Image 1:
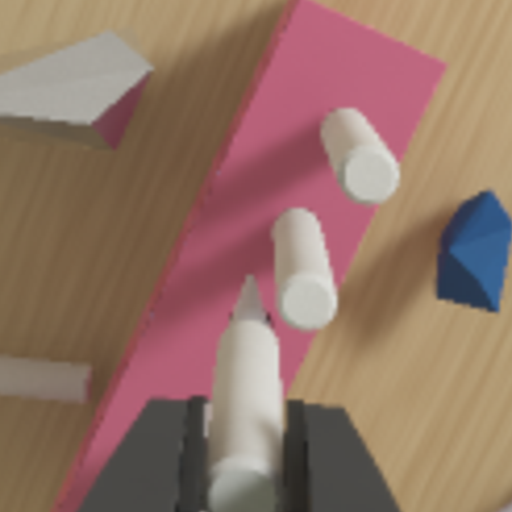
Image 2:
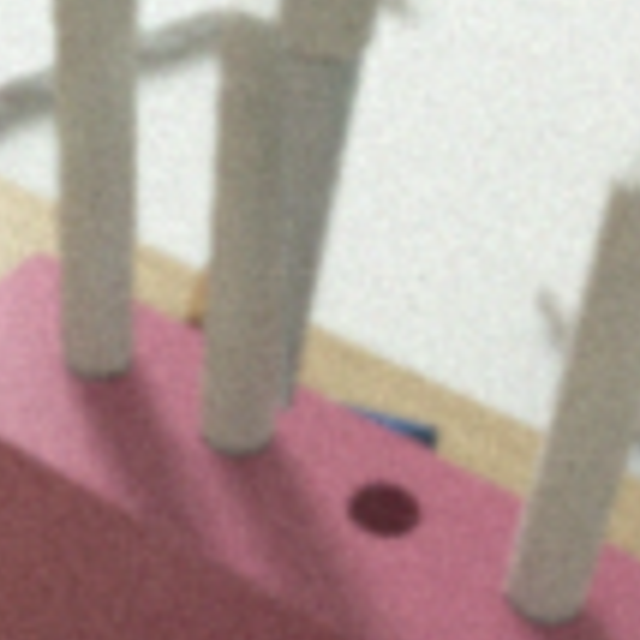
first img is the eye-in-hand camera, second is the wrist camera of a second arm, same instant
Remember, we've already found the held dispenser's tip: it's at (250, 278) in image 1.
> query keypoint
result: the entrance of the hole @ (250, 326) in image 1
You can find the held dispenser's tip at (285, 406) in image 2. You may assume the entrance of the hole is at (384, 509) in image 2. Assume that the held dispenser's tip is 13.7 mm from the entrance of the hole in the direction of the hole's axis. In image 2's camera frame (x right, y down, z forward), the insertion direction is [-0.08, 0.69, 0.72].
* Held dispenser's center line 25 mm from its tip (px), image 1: (249, 312)
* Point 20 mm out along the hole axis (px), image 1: (249, 355)
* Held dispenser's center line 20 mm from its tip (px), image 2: (300, 267)
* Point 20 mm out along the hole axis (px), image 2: (405, 385)
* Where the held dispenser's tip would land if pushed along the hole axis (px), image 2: (276, 490)
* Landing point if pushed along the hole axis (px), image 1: (251, 262)

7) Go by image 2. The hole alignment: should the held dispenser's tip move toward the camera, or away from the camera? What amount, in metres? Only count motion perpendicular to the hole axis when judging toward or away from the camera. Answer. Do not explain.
0.0008 m toward

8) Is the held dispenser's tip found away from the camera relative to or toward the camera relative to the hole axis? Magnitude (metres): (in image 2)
0.0008 m away
